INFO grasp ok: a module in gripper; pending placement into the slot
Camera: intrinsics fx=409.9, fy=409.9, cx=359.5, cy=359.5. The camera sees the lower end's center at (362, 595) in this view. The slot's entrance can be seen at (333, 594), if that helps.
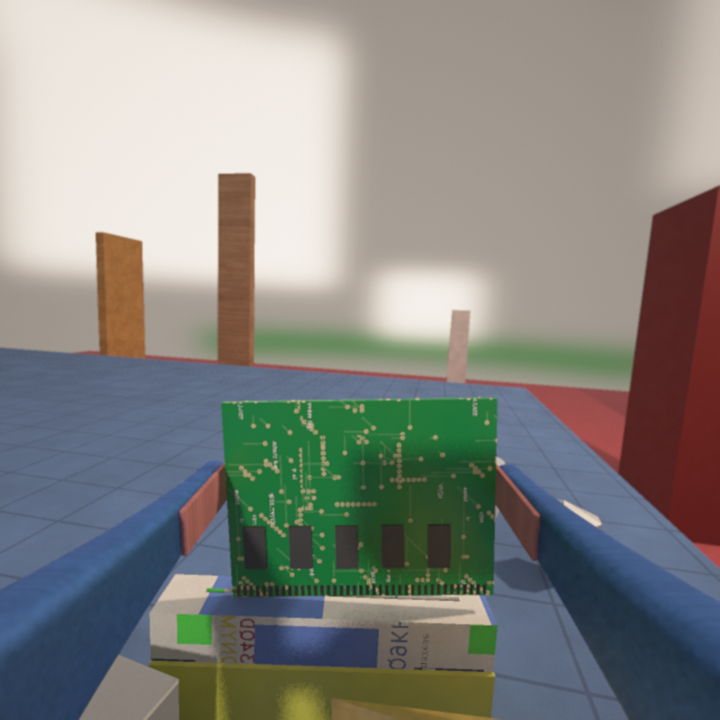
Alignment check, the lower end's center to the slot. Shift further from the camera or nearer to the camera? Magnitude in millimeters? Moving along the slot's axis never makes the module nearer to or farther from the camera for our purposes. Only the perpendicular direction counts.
Further, 3 mm
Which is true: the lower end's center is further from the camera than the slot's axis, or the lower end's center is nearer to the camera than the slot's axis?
Nearer
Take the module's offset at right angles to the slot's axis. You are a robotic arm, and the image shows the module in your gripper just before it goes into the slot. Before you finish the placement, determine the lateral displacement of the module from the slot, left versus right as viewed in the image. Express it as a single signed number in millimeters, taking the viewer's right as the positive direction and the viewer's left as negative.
+9 mm
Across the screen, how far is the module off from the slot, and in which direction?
9 mm to the right
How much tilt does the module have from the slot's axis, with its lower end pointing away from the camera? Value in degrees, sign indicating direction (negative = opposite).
-1
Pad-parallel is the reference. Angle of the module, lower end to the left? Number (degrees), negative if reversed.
-1
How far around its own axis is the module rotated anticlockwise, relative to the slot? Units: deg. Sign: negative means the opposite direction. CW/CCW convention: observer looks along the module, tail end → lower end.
-1
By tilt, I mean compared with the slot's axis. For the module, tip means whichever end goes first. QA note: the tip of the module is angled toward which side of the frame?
Right
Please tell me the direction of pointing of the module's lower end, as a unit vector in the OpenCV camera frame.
[0.02, 0.99, 0.12]
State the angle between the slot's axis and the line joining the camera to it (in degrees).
53 degrees
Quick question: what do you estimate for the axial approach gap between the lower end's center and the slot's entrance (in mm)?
3 mm
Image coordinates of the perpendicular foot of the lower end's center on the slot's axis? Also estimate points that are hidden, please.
(333, 586)
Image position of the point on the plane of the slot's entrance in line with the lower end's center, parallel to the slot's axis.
(362, 602)
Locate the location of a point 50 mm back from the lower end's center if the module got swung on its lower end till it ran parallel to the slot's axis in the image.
(370, 440)
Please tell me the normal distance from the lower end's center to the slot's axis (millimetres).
10 mm
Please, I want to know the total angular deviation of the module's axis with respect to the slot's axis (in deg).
4 degrees
